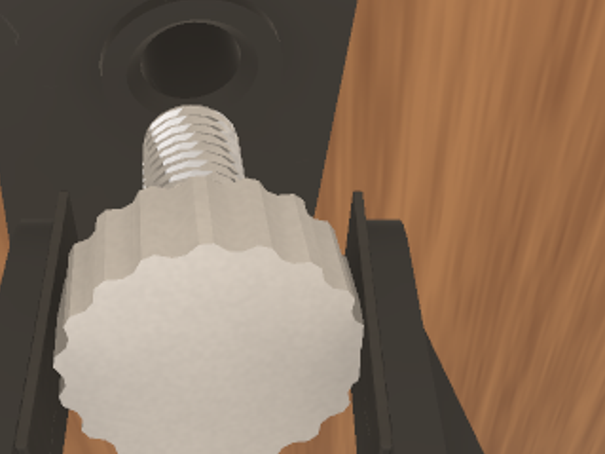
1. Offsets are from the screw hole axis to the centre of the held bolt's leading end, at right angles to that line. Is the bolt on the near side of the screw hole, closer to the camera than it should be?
No
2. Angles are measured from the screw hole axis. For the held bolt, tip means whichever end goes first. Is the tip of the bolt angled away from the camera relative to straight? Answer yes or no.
yes
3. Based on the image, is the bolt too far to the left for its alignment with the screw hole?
Yes
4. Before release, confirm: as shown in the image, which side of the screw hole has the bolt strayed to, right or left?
Left
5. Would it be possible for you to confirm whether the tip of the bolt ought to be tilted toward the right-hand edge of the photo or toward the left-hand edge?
It ought to be tilted toward the left-hand edge.
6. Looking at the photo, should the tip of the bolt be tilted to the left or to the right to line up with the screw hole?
To the left.
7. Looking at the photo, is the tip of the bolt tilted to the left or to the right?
To the right.
